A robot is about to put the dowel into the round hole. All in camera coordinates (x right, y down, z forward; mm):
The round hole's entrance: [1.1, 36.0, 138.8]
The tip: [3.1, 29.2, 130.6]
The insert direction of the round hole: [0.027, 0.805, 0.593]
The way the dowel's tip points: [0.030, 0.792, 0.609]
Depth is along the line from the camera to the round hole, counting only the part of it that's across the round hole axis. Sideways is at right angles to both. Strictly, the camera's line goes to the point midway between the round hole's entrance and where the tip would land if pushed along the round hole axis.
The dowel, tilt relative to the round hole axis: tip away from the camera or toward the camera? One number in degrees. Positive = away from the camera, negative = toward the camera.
1
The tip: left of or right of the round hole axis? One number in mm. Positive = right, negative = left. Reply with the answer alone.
2.2
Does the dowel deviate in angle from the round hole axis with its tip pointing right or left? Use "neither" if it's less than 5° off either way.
neither
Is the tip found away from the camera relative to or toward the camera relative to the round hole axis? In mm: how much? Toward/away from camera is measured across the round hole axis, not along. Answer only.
Toward, 2.6 mm
